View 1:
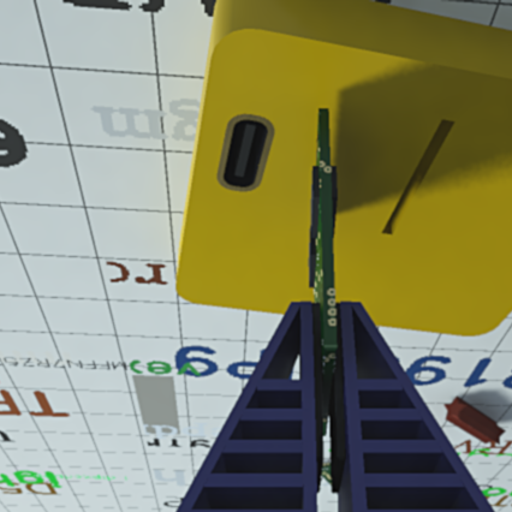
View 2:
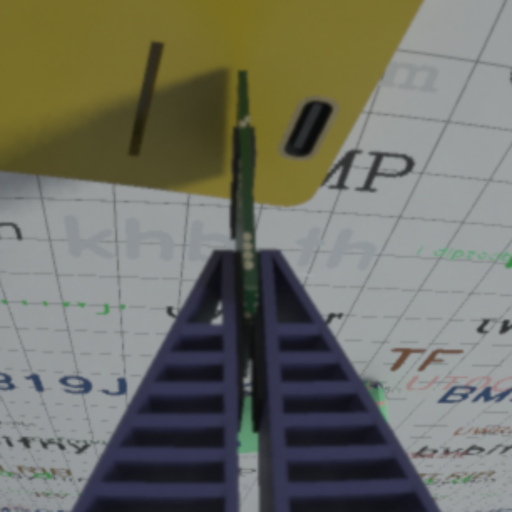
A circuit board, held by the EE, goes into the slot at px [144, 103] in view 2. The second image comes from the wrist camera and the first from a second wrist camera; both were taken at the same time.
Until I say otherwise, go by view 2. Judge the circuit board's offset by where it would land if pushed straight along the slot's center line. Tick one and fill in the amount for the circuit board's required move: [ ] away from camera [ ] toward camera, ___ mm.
Toward camera, 4 mm
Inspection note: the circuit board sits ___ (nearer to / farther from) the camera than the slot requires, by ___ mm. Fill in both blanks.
Farther from, 4 mm
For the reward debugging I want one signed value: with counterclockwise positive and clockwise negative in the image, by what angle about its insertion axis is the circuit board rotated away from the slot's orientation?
13°
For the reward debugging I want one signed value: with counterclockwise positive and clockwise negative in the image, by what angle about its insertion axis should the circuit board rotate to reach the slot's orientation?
-13°
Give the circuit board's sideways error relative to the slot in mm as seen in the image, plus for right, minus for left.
+17 mm
